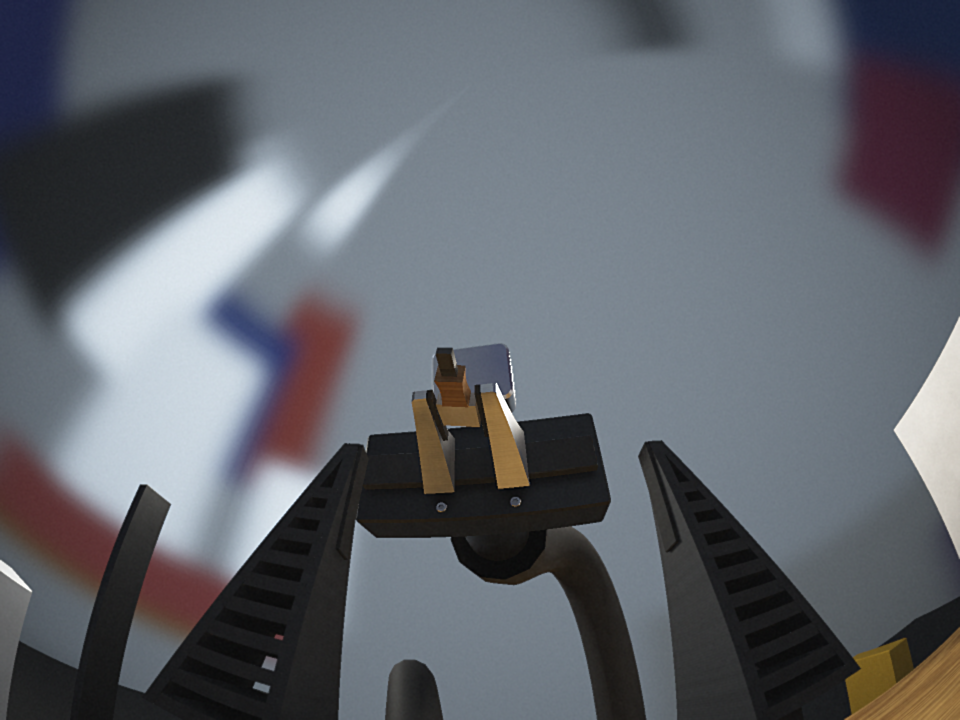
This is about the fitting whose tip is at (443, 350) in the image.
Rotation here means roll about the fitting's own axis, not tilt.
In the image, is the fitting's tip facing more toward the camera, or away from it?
toward
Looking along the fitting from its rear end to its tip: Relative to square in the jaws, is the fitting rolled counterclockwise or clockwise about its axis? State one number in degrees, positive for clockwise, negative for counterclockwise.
-8
